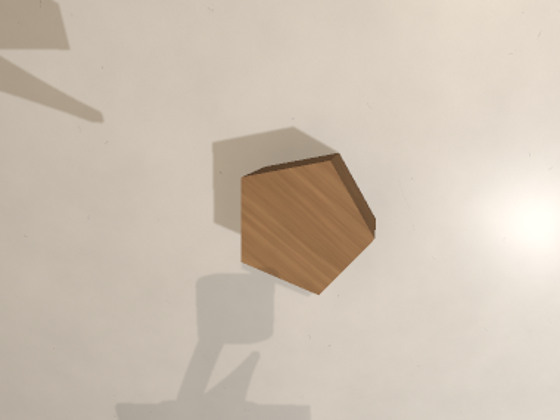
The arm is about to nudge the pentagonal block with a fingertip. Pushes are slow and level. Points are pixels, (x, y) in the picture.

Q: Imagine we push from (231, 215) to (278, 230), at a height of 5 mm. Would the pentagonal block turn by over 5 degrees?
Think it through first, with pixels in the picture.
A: In the picture, it goes mostly right.
The center of mass is at (308, 219). Projected to the push's height, it's at (313, 212).
The push's line passes below the center of mass.
Pushing right, below the center of mass, turns it counterclockwise.
Answer: Yes
